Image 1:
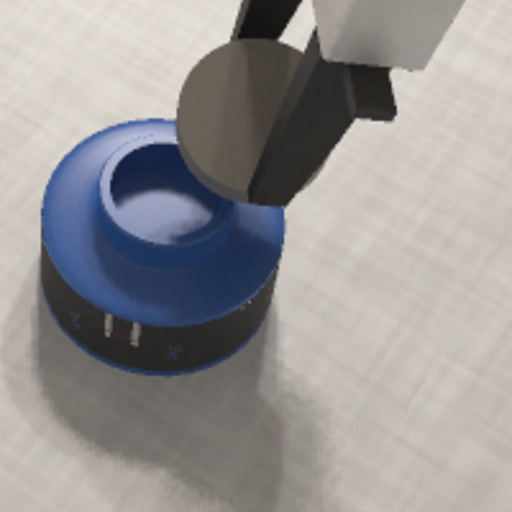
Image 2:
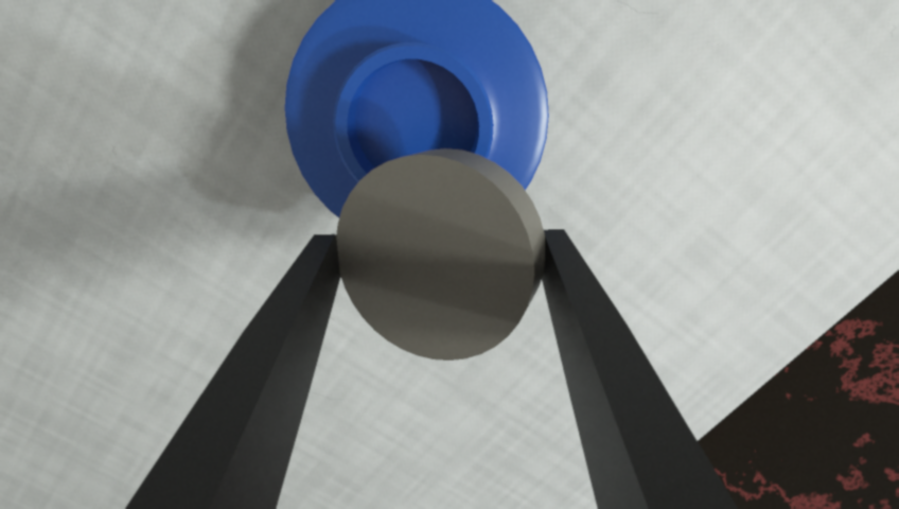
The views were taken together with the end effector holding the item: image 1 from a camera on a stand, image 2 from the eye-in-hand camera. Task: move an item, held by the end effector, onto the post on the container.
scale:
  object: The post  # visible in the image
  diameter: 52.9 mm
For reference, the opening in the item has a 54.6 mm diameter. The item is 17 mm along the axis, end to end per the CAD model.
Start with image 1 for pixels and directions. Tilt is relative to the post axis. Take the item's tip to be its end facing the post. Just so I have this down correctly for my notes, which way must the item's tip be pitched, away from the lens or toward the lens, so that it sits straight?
Toward
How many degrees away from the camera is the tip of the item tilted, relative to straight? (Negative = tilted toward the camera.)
21°
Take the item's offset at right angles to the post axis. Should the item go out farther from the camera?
No
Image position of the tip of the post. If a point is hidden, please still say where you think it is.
(166, 188)
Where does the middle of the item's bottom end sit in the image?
(254, 127)
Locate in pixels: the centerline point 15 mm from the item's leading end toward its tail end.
(257, 116)
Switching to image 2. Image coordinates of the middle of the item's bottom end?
(449, 246)
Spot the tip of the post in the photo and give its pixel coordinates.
(413, 130)
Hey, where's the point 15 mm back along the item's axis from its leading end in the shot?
(430, 261)
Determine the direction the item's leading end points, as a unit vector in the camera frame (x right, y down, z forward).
[0.36, -0.29, 0.89]
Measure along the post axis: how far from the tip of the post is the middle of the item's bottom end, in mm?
22.3 mm
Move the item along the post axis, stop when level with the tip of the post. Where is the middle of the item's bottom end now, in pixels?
(450, 224)
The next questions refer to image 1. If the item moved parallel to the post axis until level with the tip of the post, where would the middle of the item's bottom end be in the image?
(248, 162)
